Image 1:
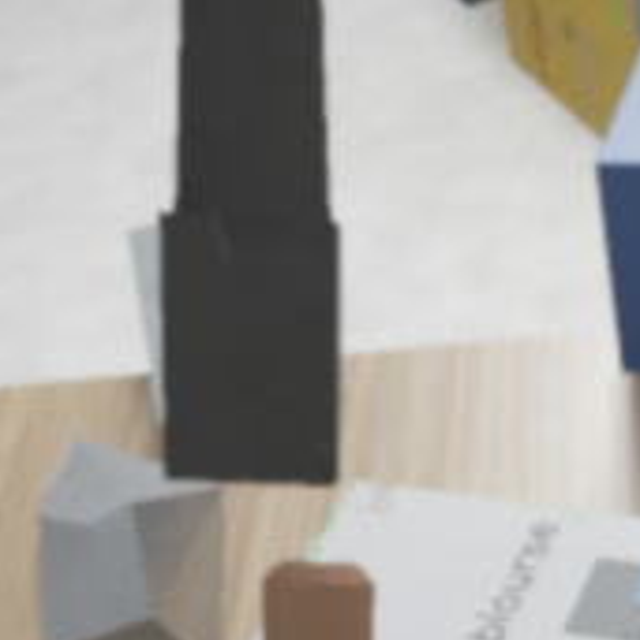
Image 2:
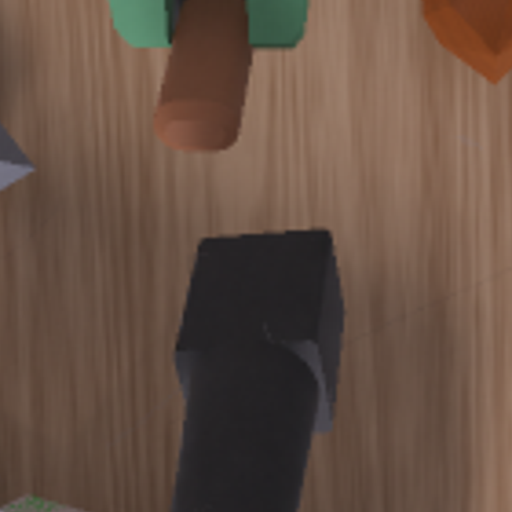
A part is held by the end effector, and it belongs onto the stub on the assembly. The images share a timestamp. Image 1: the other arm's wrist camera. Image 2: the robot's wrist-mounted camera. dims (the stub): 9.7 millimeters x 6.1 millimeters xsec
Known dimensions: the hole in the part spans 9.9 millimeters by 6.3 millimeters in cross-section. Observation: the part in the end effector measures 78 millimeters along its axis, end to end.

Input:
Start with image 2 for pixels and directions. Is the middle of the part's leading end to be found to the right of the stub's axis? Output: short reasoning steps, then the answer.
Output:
Leading end at (273, 277), stub at (195, 133)
Gap along the axis ≈ 6.4 mm
Pushed straight on, it lands at (277, 246)
Its miss has a component of 100.4 px to the right
Scale that way ≈ 8.85 px/mm
Offset = 100.4 / 8.85 = 11.3 mm
Final answer: Yes

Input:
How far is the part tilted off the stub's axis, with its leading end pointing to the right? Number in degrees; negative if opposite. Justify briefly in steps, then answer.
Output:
Leading end at (273, 277)
30 mm back along its center line: (247, 432)
If it were straight, that would be at (250, 442)
The difference has a component of 5.0 px to the left
At about 9.74 px/mm, that's 5.0 / 9.74 = 0.5 mm
Its rear end leans asin(0.5 / 30) = 1° that way, so its leading end points to the right
Final answer: 1

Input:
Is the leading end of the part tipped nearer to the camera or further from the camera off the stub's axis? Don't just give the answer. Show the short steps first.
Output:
If it were straight, the part would be seen about 34° from end-on
It's seen about 32° from end-on
Its rear end leans 34 - 32 = 2° nearer to the camera, so its leading end points further from the camera
Final answer: Further

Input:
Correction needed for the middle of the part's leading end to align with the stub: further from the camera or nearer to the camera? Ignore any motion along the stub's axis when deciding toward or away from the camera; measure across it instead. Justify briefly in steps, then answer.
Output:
Image 2: leading end at (273, 277), stub at (195, 133)
Image 1: leading end at (255, 480), stub at (318, 562)
Let g be the gap along the axis, d the offset away from image 2's camera, and s the offset to the right in image 2
s ≈ 11.3 mm
In image 2 it looks 13.0 mm out along the axis: 0.51 g + 0.86 d - 0.05 s = 13.0
In image 1 it looks 7.4 mm out along the axis: 1.0 g + 0.06 d + 0.03 s = 7.4
Solving: g = 6.3 mm, d = 12.0 mm
Final answer: Nearer

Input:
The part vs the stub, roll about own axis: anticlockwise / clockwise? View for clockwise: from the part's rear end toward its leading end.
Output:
Anticlockwise

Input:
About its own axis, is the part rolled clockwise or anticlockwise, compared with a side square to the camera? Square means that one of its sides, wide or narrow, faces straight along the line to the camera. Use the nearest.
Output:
Anticlockwise

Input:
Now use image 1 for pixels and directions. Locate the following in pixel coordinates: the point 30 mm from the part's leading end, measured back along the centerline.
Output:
(252, 135)

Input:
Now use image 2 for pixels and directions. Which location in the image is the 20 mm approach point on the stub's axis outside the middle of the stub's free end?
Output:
(174, 232)

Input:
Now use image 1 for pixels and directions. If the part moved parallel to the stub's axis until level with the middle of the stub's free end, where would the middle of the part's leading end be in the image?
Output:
(256, 549)

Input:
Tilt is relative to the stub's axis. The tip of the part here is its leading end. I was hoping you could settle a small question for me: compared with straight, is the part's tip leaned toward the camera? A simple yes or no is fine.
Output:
No

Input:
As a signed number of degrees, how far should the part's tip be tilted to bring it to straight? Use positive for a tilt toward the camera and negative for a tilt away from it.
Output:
+3°
